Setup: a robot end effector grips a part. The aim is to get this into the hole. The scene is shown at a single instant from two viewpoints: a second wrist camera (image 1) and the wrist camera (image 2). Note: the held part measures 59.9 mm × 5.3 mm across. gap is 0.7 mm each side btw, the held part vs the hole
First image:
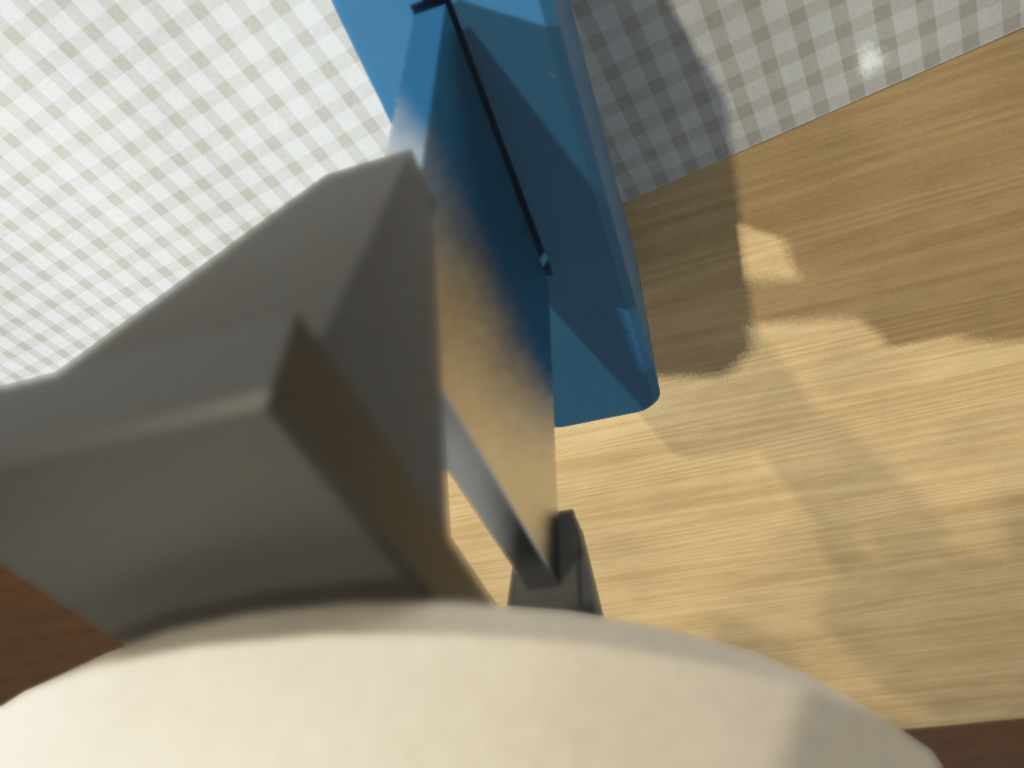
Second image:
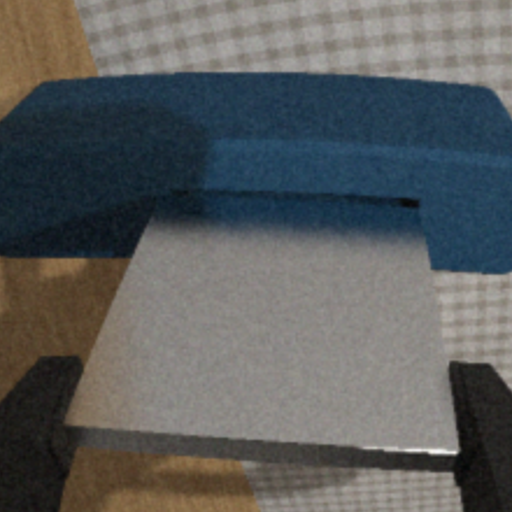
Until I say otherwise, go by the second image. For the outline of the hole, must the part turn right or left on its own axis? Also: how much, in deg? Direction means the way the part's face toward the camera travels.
0°
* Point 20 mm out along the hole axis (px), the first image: (490, 225)
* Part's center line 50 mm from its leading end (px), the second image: (268, 359)
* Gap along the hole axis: 2.8 mm
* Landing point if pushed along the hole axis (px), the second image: (289, 203)
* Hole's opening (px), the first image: (492, 160)
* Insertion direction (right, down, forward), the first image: [0.01, -0.75, 0.66]
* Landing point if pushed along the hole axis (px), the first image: (491, 159)
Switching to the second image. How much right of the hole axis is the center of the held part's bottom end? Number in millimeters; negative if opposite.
+0.1
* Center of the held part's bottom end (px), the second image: (288, 209)
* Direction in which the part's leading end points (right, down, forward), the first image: [0.01, -0.76, 0.65]
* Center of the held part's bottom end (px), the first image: (491, 168)
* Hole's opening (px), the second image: (289, 203)
